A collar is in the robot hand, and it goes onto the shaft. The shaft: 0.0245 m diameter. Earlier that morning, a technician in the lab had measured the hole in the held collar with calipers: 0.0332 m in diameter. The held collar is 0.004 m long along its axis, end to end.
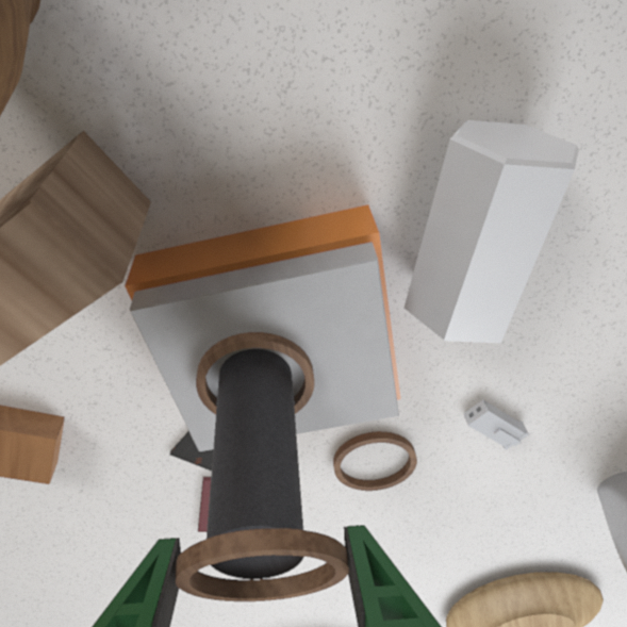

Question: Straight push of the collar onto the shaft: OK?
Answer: Not yet. Swing the collar's tail end 12° toward the camera, pivoting on its leading end. Move the collar 5 mm away from the camera. Then slide it straight on.
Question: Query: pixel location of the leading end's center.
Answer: [262, 558]
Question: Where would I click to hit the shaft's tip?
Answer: [255, 554]
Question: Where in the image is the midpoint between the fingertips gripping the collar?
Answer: [263, 548]
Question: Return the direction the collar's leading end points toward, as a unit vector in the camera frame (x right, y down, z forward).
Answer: [-0.07, -0.74, 0.67]
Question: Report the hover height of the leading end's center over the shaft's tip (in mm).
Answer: 4 mm
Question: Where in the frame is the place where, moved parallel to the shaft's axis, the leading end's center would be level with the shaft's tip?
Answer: [262, 541]
